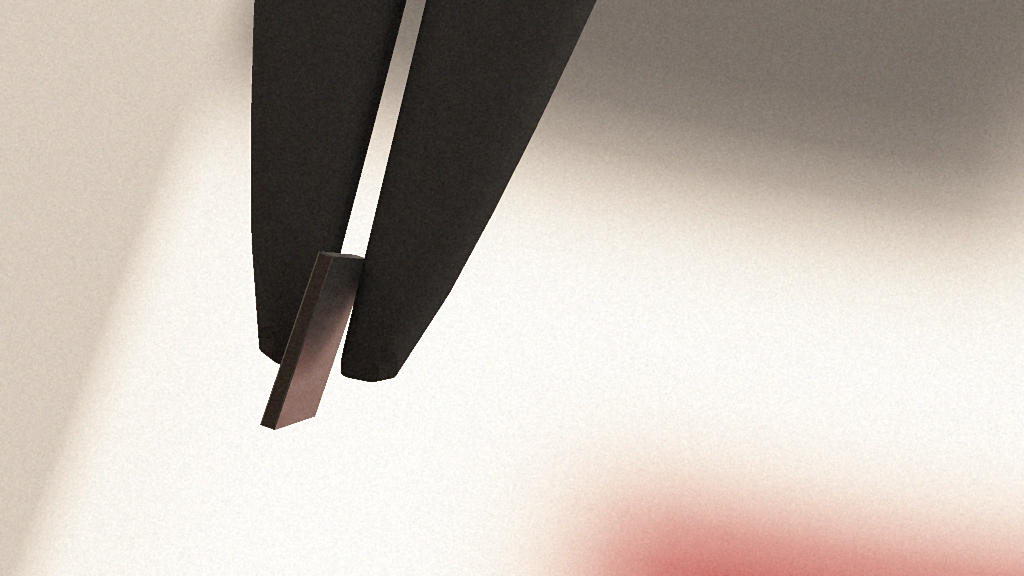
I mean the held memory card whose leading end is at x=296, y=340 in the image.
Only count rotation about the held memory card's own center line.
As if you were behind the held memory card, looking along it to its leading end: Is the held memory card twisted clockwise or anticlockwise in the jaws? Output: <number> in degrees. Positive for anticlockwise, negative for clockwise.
8

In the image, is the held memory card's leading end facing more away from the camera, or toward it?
toward

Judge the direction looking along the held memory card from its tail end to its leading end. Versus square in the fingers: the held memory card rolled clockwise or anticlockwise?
anticlockwise
